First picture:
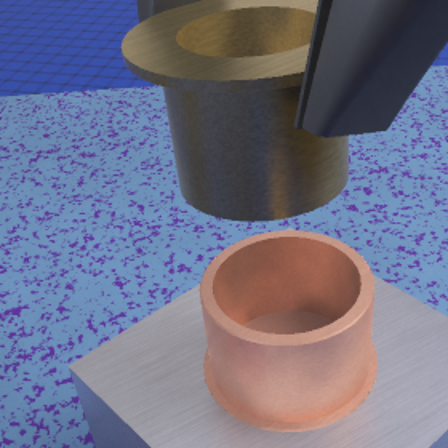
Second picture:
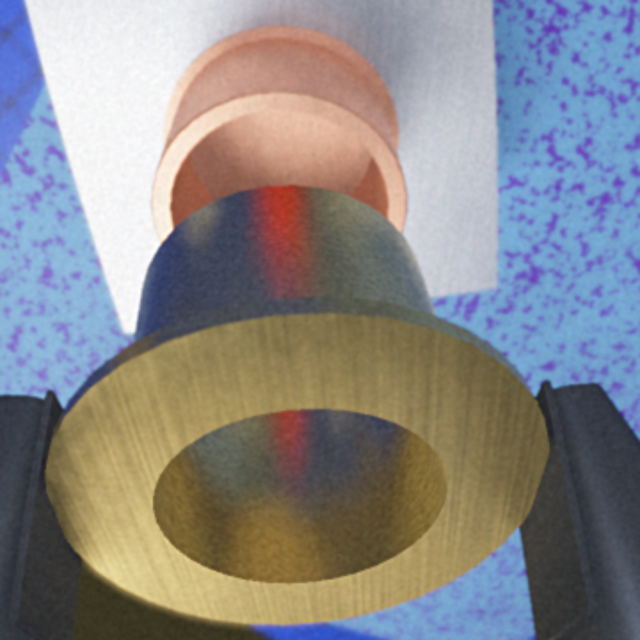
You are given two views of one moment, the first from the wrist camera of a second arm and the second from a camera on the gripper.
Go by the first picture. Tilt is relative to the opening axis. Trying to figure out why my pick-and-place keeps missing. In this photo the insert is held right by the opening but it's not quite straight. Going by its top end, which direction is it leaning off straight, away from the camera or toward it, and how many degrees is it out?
Away from the camera, 3°

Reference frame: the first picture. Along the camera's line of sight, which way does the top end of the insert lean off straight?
Away from the camera

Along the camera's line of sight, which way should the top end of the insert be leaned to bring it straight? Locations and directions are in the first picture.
Toward the camera

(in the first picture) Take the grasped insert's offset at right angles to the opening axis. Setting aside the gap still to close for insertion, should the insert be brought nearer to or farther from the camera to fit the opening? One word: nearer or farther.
farther

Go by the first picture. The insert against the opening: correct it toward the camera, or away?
away

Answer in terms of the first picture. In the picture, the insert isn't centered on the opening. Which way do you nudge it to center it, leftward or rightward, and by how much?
Rightward, 3.7 mm

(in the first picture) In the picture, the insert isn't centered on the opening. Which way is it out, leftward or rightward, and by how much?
Leftward, 3.7 mm
